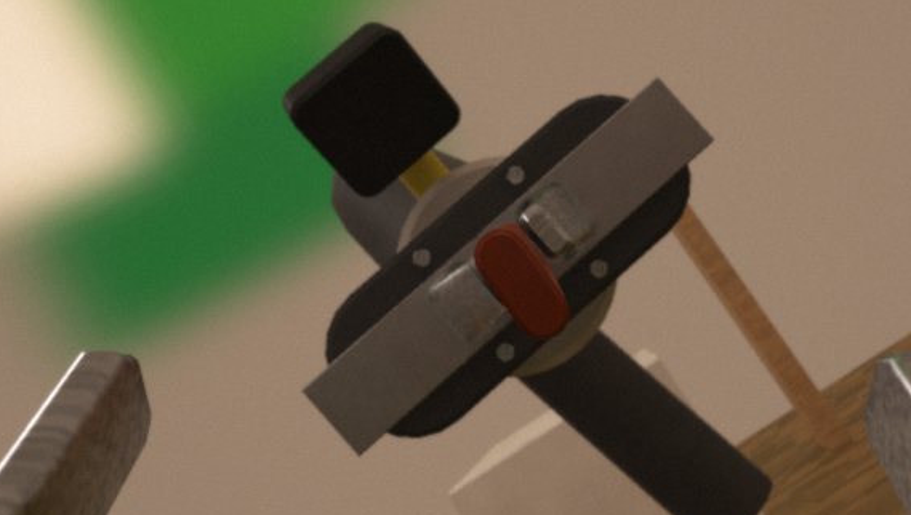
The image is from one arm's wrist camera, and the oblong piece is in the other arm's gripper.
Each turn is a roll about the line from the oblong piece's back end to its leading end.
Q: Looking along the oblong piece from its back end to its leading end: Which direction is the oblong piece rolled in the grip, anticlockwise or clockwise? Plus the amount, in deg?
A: Anticlockwise, 5 degrees
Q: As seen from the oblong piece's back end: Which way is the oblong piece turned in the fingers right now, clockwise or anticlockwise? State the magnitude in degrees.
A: Anticlockwise, 5 degrees
